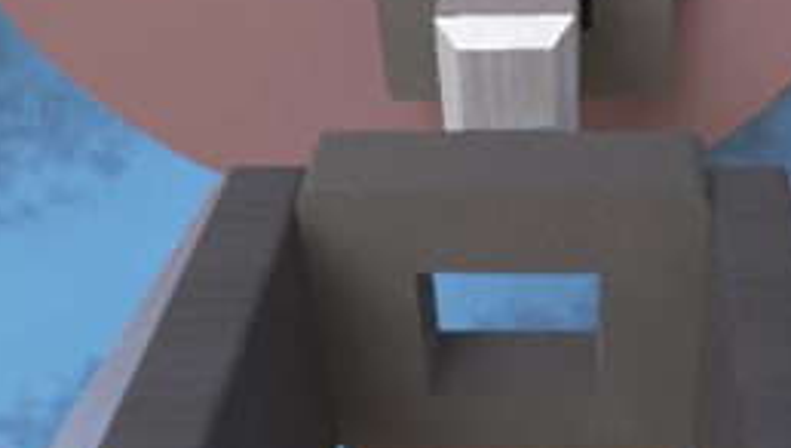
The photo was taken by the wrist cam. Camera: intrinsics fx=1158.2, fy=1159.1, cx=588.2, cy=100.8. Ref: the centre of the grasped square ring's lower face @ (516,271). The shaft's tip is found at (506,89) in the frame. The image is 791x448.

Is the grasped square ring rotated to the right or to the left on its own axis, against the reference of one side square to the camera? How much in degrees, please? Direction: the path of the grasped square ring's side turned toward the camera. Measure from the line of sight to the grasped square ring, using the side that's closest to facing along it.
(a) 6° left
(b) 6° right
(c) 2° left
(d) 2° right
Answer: a

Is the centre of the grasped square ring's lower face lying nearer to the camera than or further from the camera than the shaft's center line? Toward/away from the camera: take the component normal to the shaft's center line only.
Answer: Further

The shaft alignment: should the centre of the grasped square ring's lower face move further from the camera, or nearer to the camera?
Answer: Nearer

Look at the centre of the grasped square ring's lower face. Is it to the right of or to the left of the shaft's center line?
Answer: Right

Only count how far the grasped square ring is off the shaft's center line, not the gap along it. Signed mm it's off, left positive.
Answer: -2 mm

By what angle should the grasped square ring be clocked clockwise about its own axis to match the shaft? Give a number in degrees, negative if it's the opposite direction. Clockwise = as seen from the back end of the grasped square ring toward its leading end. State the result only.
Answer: -1

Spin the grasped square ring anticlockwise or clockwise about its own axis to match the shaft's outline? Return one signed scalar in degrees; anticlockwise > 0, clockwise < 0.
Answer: 1

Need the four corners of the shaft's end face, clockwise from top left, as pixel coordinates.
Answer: (457,49), (551,47), (554,127), (464,129)

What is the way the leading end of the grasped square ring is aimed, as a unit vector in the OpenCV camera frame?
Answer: [0.01, -0.57, 0.82]

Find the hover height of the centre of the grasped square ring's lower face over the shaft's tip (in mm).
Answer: 5

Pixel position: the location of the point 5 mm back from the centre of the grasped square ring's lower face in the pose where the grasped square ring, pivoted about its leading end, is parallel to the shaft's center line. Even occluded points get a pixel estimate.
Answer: (512,312)

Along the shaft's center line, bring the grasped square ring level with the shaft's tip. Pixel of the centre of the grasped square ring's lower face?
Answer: (519,232)
